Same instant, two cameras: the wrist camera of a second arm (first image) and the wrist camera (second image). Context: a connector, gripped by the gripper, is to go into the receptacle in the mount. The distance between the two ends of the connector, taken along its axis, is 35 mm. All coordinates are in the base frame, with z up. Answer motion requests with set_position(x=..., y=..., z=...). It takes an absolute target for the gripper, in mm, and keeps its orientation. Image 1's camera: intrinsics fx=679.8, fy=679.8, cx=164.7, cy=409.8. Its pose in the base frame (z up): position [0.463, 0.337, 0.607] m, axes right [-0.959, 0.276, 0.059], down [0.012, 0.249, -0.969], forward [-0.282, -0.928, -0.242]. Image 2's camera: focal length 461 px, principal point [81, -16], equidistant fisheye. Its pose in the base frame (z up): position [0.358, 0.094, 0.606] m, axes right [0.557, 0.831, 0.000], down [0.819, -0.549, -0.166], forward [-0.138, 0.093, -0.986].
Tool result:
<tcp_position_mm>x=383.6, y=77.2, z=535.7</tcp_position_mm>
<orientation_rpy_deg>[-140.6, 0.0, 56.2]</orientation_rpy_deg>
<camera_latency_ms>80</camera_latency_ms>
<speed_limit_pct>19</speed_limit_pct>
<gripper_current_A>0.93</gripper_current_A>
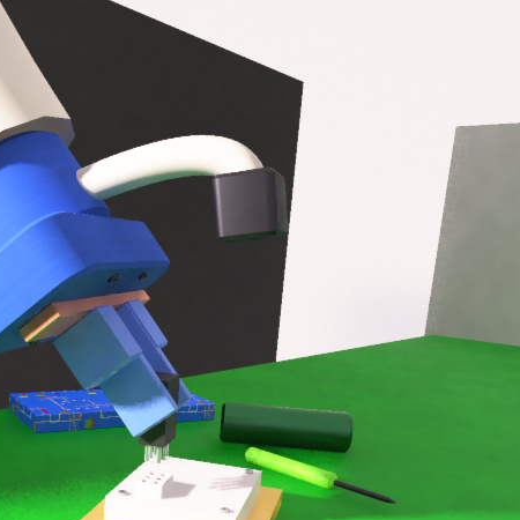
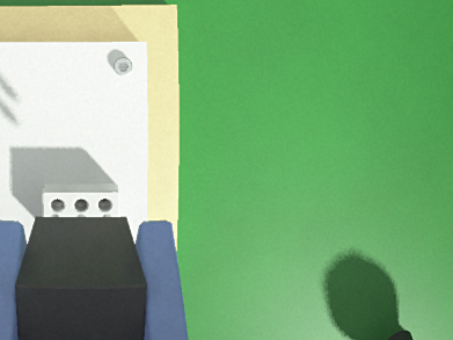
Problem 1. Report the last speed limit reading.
19%
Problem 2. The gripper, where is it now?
x=383.6, y=77.2, z=535.7
